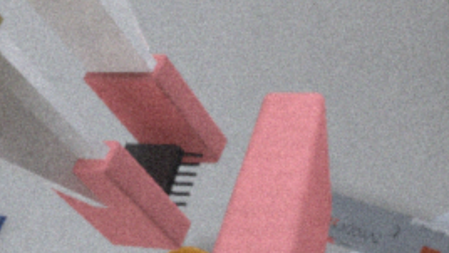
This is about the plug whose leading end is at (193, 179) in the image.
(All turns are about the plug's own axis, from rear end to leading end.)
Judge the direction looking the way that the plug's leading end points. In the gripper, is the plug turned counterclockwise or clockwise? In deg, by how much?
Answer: Clockwise, 9 degrees

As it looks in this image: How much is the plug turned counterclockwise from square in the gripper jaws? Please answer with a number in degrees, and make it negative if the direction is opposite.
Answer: 9
